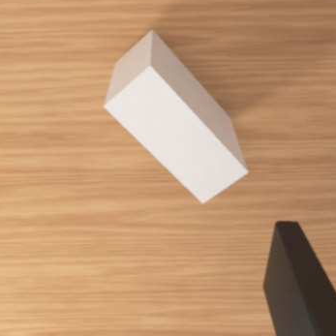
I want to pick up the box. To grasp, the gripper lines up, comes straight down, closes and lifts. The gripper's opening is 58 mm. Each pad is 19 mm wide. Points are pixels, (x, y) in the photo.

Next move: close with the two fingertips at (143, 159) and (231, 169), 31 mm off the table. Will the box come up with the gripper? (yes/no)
no
